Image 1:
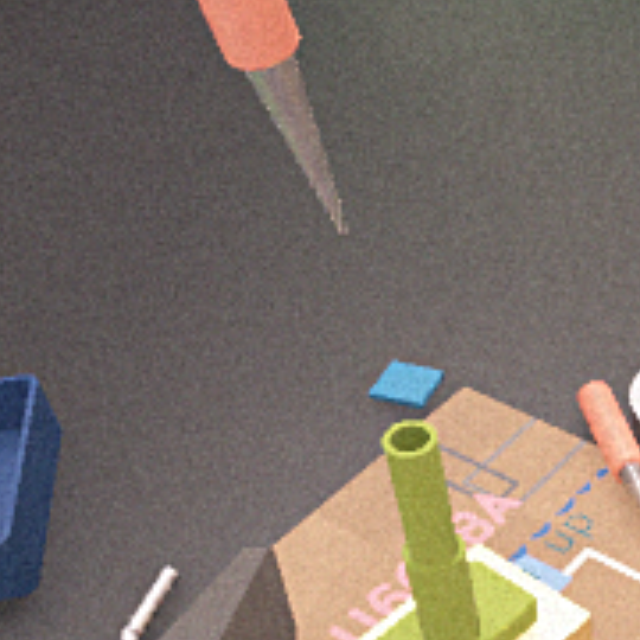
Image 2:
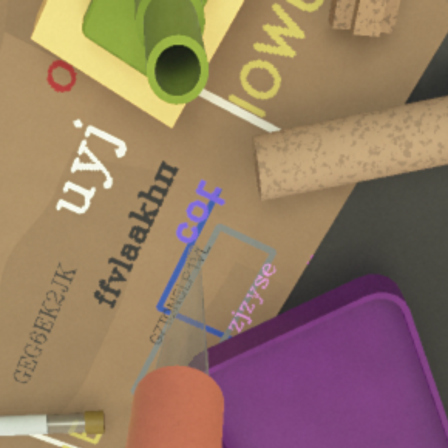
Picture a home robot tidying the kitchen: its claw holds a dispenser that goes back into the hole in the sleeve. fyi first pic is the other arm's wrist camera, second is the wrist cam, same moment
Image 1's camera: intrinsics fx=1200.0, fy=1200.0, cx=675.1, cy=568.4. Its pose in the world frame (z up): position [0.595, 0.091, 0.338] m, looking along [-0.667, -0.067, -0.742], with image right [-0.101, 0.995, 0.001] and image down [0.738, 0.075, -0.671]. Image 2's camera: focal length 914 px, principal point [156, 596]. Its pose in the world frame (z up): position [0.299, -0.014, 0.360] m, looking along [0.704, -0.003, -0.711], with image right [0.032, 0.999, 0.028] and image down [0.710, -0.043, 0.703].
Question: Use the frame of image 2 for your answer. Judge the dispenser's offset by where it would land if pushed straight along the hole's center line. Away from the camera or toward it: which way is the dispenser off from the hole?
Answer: away
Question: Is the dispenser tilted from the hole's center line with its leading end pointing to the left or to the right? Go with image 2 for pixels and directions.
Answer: right
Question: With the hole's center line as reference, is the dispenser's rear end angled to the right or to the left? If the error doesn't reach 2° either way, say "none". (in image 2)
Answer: left
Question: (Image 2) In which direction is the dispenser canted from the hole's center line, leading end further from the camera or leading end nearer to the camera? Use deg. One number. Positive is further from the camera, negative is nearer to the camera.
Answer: -6
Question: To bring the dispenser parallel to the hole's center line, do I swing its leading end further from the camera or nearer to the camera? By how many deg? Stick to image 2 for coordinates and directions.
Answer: further, 6°
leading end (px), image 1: [343, 231]
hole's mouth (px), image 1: [409, 438]
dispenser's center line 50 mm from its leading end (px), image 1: [248, 13]
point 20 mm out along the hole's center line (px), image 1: [397, 379]
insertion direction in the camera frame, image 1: [0.00, 0.67, 0.74]
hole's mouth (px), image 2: [177, 70]
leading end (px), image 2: [194, 249]
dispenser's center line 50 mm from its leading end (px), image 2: [175, 430]
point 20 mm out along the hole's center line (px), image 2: [181, 97]
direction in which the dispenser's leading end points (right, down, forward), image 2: [0.08, -0.79, 0.61]
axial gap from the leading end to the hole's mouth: 70 mm
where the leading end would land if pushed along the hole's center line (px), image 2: [178, 123]
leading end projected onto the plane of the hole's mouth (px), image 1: [398, 467]
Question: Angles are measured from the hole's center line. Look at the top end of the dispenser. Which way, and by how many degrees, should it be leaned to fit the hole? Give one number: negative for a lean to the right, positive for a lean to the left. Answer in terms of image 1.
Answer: -9°
